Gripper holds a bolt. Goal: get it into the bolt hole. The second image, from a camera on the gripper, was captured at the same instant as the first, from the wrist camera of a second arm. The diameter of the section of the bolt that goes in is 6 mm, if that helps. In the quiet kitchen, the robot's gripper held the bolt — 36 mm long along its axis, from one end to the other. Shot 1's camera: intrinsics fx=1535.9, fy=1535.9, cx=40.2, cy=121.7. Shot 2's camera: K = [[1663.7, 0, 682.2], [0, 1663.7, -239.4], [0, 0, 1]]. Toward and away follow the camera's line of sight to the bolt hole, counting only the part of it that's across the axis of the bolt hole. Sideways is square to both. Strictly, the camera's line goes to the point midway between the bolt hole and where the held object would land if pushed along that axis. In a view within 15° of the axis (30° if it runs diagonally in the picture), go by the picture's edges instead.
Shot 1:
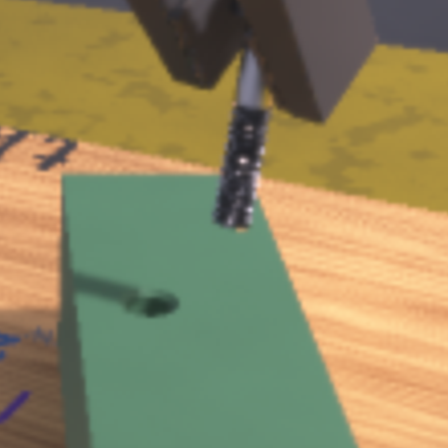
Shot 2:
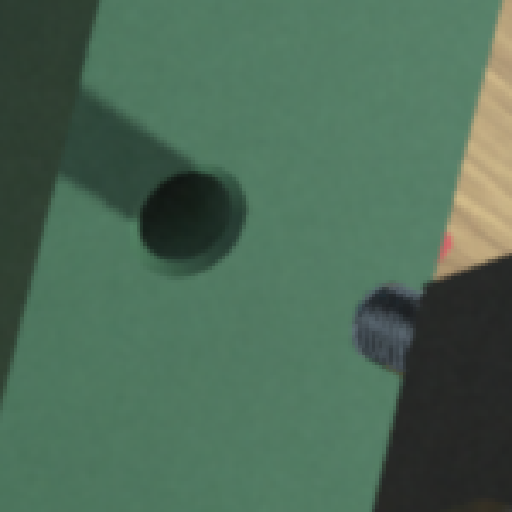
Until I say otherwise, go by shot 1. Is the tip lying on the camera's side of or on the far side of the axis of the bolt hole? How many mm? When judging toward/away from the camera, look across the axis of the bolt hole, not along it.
Camera's side, 0.3 mm
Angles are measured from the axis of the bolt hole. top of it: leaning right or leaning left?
right
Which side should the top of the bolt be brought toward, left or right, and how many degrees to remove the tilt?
Left, 7°
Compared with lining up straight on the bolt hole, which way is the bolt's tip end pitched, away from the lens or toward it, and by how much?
Toward the lens, 10°
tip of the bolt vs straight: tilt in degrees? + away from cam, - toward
-10°
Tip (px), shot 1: (230, 224)
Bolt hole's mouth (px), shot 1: (148, 302)
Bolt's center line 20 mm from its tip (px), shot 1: (255, 91)
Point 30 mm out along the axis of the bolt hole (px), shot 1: (157, 116)
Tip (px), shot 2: (382, 320)
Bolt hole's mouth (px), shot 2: (189, 220)
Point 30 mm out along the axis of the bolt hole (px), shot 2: (332, 398)
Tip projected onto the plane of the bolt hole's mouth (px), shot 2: (315, 248)
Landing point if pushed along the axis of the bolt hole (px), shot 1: (224, 308)
